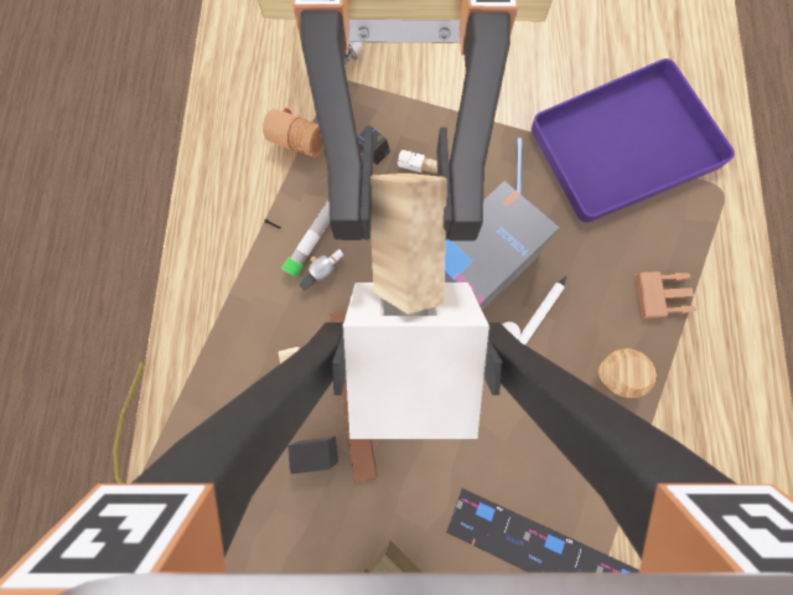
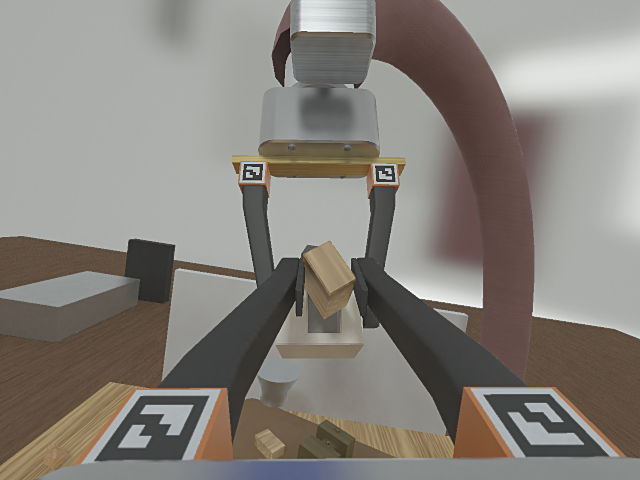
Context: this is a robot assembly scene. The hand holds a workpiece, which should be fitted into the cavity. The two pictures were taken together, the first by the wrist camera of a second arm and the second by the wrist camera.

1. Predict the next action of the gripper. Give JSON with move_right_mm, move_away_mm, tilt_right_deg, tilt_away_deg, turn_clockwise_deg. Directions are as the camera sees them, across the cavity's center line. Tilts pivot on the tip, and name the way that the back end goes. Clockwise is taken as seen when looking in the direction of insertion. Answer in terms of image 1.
{"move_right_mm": 0.1, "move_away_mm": 6.0, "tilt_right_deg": 1, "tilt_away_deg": -1, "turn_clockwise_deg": 31}
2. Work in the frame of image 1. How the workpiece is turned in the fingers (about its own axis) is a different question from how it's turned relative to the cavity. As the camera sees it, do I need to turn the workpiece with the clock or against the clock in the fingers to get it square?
with
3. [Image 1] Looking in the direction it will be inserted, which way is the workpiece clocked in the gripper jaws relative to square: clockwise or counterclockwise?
Counterclockwise
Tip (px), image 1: (407, 299)
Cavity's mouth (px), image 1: (407, 300)
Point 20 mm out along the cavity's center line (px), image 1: (408, 241)
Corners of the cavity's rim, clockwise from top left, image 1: (384, 287), (428, 287), (434, 315), (382, 315)
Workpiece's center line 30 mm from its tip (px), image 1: (405, 202)
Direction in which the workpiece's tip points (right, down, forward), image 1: [0.03, 0.93, 0.37]
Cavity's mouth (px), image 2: (323, 309)
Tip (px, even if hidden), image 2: (324, 295)
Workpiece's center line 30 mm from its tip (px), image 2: (328, 273)
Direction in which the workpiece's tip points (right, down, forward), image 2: [-0.05, 0.48, 0.88]
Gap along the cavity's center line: 2.7 mm
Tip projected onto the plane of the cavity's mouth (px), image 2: (324, 297)
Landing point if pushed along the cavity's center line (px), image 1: (407, 307)
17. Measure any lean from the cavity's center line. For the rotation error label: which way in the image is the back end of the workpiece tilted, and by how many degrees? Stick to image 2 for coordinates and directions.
Right, 2°
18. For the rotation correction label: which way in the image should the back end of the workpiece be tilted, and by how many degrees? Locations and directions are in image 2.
Left, 2°
